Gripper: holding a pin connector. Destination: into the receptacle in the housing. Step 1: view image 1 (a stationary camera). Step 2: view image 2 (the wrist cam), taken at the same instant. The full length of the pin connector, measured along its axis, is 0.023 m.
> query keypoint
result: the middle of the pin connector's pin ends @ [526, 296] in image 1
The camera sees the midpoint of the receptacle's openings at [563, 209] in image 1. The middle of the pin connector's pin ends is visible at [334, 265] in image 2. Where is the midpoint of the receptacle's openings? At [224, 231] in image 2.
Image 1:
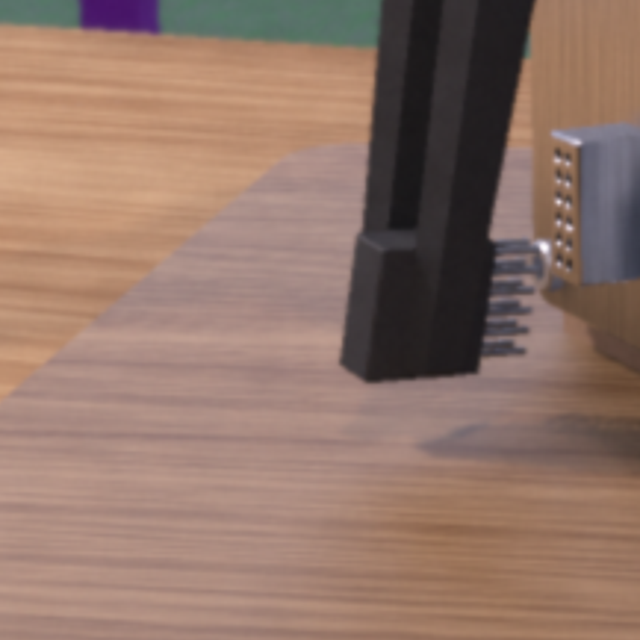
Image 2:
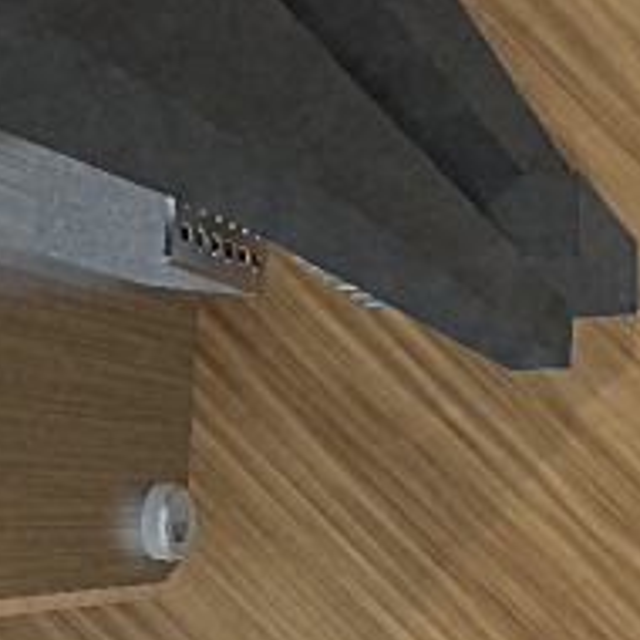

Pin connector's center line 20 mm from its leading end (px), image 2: [572, 249]
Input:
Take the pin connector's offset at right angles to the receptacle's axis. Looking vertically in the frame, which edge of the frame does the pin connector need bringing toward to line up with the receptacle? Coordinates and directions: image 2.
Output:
The top edge
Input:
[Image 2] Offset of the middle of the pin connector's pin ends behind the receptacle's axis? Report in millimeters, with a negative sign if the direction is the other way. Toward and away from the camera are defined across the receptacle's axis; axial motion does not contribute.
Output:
9.9
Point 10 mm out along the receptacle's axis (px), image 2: [353, 244]
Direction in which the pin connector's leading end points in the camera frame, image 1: [0.80, -0.12, 0.59]
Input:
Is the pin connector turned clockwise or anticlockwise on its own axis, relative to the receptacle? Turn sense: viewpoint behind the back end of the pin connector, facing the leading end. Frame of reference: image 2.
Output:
Clockwise
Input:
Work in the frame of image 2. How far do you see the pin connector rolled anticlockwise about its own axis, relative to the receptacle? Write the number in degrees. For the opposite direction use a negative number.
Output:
-8
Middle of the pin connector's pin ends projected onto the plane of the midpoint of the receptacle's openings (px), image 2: [275, 259]
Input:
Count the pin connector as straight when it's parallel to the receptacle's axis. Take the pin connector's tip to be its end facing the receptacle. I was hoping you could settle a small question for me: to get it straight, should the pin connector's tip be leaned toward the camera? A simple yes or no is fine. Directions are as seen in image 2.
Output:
Yes
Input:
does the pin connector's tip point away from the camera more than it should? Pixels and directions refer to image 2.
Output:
yes
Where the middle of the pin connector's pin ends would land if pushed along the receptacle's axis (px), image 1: [563, 291]
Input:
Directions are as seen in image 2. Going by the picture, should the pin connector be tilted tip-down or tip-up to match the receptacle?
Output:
tip-up
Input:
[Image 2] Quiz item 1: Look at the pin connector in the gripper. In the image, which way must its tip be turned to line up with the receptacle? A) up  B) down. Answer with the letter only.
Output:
A
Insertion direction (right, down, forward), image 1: [0.88, -0.17, 0.45]
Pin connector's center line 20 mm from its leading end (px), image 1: [383, 306]
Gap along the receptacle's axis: 4.9 mm
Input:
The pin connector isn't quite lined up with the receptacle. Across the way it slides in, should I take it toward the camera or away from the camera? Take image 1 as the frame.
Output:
toward
